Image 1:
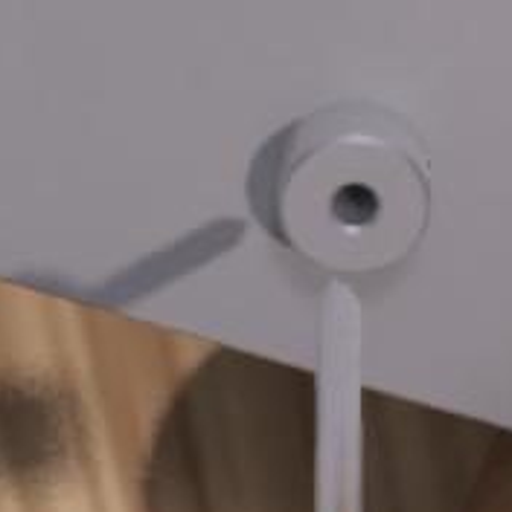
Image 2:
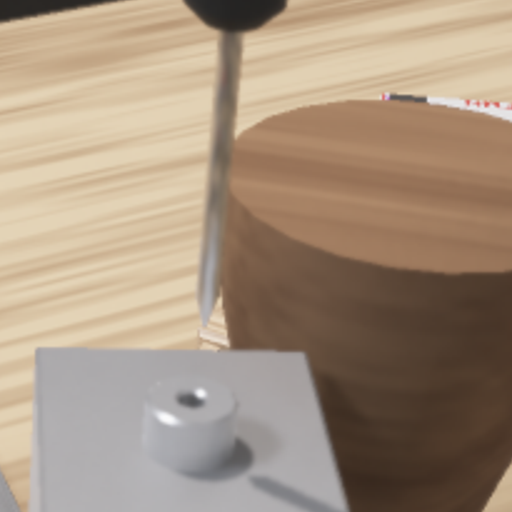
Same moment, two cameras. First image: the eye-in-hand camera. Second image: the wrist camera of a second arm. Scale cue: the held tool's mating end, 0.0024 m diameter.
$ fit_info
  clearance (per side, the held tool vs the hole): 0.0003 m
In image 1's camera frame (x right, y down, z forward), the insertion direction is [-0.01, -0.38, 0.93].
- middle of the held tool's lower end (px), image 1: [338, 278]
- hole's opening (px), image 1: [354, 207]
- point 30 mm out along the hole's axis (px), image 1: [359, 454]
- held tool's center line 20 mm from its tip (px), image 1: [338, 453]
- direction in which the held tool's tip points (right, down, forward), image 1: [-0.01, -0.38, 0.93]
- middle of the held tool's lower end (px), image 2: [204, 326]
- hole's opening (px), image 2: [192, 398]
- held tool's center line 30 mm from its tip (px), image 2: [229, 58]
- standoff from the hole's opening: 0.97 cm
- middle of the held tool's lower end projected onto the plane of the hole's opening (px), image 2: [197, 403]
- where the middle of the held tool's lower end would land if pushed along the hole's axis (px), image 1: [337, 209]
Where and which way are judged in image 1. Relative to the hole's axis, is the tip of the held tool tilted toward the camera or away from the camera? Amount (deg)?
0°
